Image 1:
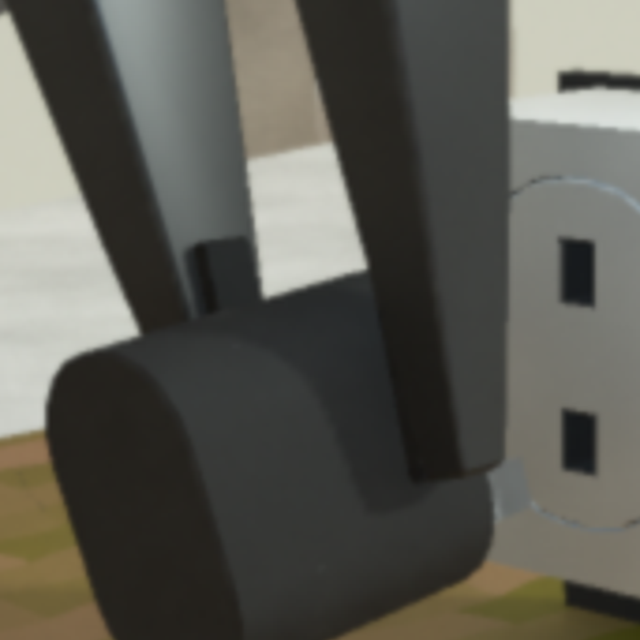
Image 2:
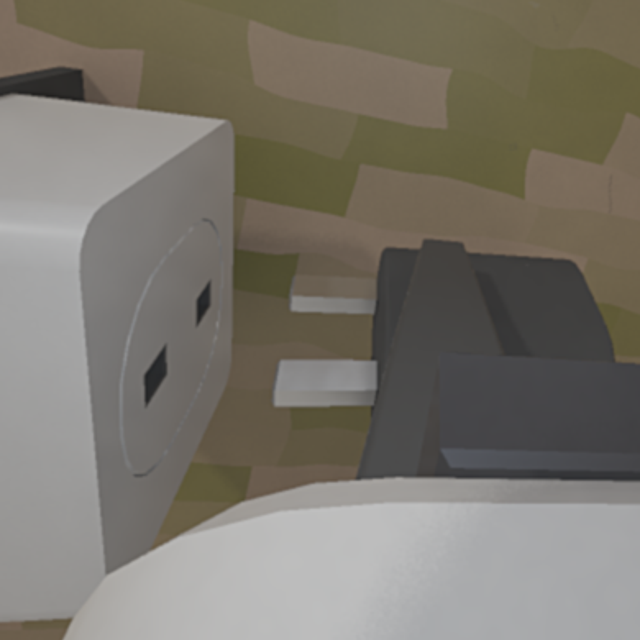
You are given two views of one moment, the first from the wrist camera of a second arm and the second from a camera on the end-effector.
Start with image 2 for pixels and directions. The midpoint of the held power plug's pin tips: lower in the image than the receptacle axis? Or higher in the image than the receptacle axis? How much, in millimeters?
Higher, 1.0 mm
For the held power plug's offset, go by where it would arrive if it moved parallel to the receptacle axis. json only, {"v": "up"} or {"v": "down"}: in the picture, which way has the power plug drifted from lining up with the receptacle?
{"v": "up"}
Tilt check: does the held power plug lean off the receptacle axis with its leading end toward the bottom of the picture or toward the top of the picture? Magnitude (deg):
Down, 1°
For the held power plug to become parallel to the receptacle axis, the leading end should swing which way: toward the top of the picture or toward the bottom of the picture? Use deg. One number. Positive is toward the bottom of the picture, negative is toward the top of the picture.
-1
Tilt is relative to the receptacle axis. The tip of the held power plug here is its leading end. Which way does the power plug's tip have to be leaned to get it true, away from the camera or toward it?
Away
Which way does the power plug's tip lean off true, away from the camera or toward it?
Toward
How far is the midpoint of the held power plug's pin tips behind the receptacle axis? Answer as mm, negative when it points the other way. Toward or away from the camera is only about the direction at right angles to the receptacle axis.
1.7
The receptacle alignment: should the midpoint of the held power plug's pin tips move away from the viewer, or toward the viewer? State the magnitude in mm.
Toward, 1.7 mm
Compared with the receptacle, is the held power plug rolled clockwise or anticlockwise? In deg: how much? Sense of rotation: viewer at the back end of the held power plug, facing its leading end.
Anticlockwise, 14°
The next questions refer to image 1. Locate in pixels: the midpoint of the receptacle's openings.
(578, 358)
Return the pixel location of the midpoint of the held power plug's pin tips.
(497, 396)
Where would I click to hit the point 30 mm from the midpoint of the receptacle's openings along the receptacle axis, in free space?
(423, 400)
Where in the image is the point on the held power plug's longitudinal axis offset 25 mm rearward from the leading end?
(357, 448)
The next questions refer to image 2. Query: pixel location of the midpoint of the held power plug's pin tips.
(283, 333)
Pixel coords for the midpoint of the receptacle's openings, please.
(182, 335)
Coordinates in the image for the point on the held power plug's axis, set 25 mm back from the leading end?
(419, 336)
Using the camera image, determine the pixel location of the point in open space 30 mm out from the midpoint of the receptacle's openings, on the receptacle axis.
(360, 342)
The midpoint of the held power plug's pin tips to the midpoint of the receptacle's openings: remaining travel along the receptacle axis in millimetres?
16.2 mm
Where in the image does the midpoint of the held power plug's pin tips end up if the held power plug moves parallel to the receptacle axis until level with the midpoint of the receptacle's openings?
(186, 329)
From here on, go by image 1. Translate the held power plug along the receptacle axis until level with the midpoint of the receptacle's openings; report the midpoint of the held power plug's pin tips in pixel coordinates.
(577, 373)
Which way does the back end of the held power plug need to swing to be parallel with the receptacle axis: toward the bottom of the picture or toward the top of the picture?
Up
